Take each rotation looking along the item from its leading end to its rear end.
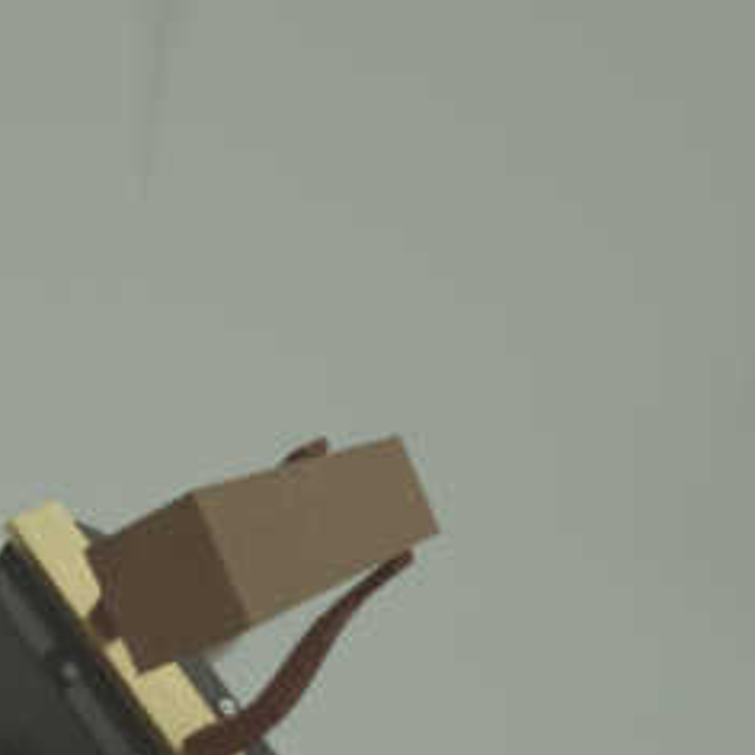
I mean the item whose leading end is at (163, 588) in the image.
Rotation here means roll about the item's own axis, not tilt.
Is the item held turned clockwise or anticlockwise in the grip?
Clockwise
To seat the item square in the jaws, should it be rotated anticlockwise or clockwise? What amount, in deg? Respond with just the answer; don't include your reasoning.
14° anticlockwise
